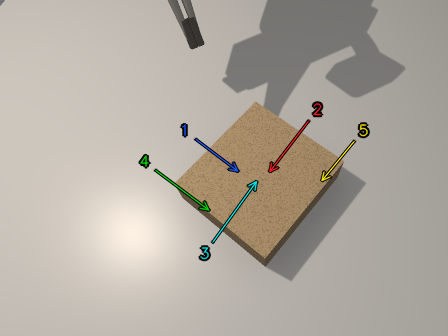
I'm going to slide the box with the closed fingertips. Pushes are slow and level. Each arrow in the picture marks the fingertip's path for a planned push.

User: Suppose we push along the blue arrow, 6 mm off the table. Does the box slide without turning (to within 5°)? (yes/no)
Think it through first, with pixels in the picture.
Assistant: The push goes from (195, 139) to (237, 170).
In the picture, it goes mostly right.
The center of mass is at (260, 180). Projected to the push's height, it's at (260, 185).
The push's line passes through the center of mass.
Pushing right, through the center of mass, slides it with almost no turn.
Answer: yes
